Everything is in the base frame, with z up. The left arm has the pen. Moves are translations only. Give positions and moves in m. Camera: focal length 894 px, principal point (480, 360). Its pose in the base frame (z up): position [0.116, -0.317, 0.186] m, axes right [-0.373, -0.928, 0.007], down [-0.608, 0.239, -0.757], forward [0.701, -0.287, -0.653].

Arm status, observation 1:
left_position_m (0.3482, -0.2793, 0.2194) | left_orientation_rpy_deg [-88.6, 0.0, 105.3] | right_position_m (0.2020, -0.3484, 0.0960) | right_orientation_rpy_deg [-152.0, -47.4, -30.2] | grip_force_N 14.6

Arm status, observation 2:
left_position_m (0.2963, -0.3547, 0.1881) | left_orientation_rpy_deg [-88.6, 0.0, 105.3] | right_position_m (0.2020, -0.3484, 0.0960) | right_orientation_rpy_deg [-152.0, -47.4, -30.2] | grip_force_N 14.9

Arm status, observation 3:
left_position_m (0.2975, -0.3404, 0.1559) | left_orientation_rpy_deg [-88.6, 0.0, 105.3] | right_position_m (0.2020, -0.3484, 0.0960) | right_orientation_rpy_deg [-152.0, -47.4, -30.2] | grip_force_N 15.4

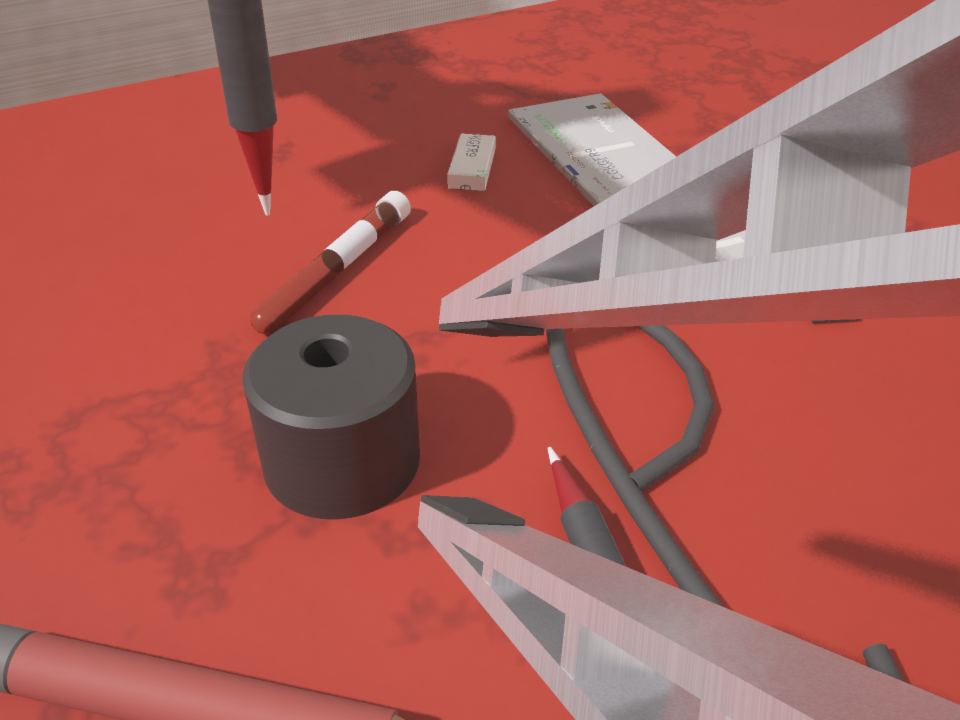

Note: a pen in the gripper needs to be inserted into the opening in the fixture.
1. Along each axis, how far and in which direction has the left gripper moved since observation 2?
(0.0012, 0.0143, -0.0322)
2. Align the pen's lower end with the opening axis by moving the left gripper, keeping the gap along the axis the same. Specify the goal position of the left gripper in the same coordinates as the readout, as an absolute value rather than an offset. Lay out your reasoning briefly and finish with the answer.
Now at (0.2975, -0.3404, 0.1559)
Move by (-0.0081, -0.0078, 0.0000)
x: 0.2975 - 0.0081 = 0.2894
y: -0.3404 - 0.0078 = -0.3482
z: 0.1559 + 0.0000 = 0.1559
So: (0.2894, -0.3482, 0.1559)
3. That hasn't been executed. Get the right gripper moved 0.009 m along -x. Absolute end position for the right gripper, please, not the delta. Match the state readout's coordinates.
(0.1930, -0.3484, 0.0960)
